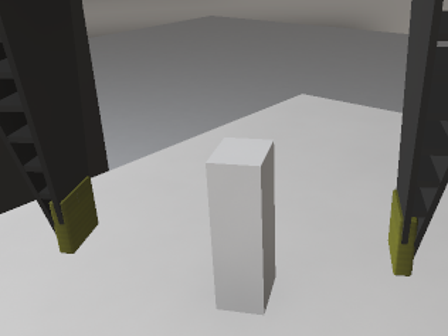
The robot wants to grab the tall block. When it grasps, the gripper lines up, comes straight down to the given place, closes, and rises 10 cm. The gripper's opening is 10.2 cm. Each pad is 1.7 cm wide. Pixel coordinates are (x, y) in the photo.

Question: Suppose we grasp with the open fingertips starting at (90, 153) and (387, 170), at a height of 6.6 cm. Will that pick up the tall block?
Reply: No.
